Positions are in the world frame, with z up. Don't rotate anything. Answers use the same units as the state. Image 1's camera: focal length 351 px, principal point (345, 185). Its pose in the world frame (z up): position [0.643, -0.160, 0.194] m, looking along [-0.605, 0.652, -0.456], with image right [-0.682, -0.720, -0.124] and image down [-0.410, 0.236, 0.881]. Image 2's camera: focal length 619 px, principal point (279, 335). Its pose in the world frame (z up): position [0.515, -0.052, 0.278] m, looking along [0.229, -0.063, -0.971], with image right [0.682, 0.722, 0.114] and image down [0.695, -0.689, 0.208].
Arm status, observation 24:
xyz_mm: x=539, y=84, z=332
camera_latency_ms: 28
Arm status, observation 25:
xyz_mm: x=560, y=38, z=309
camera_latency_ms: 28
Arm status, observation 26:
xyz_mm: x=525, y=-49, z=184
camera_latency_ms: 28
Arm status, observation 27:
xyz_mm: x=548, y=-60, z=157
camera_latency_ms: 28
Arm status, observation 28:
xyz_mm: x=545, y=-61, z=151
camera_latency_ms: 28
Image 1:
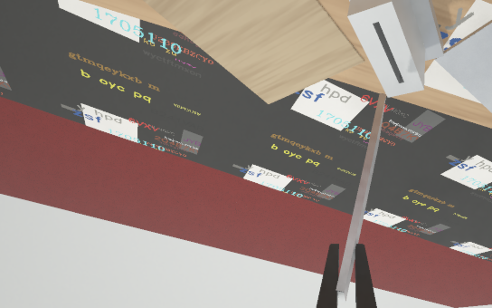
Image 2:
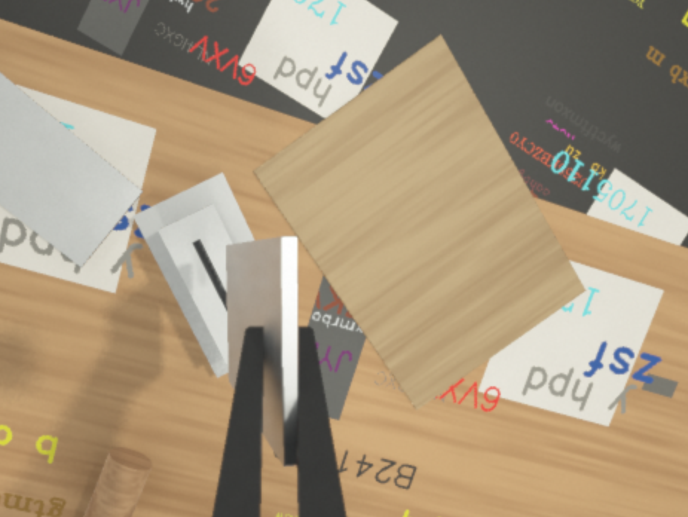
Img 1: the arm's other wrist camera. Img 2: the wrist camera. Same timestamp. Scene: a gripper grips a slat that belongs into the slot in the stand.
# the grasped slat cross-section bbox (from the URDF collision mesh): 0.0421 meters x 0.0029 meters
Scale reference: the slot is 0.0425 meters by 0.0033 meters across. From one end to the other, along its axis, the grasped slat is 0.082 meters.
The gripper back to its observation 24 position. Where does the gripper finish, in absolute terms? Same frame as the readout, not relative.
x=539, y=84, z=332

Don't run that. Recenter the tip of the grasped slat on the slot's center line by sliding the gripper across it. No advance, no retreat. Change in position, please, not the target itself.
x=-2, y=-1, z=0

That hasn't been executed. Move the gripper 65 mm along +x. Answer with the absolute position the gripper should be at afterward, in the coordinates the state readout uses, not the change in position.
x=610, y=-61, z=151
